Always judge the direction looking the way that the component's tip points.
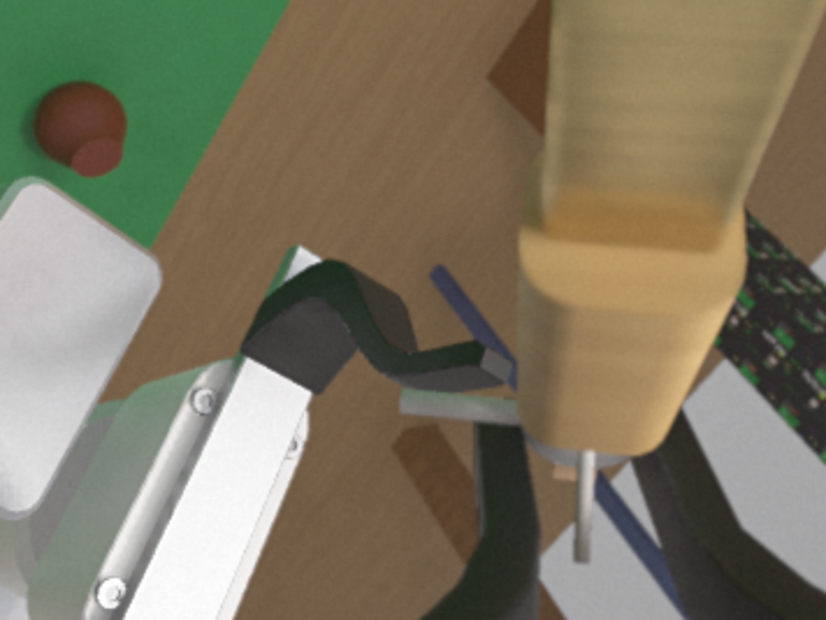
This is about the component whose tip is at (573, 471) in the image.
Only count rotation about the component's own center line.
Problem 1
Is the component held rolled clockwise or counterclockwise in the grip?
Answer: clockwise
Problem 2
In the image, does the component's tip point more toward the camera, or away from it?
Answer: away
